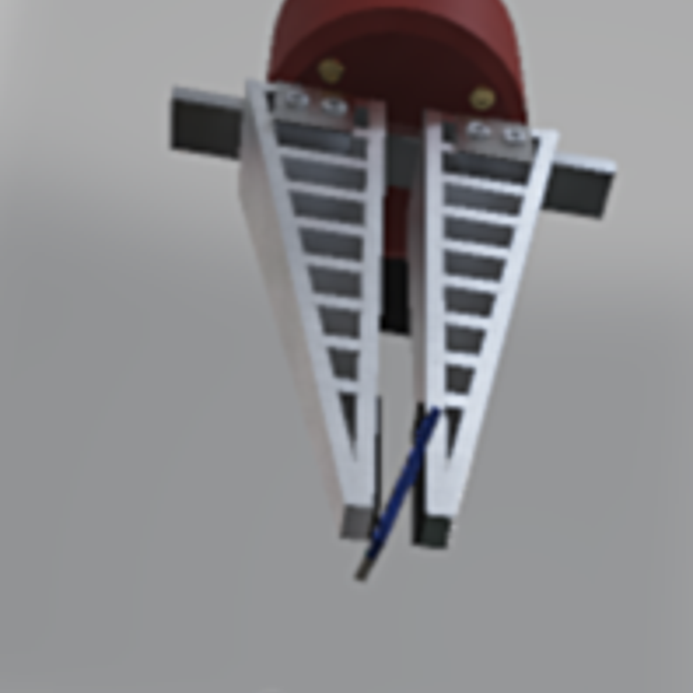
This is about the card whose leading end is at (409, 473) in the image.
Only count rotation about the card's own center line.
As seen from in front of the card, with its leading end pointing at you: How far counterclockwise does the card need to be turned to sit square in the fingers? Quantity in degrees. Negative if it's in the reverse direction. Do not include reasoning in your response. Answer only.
+18
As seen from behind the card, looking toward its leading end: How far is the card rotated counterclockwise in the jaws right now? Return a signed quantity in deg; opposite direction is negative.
+18
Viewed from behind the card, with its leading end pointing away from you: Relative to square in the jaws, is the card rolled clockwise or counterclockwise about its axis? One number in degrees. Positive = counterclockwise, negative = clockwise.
+18
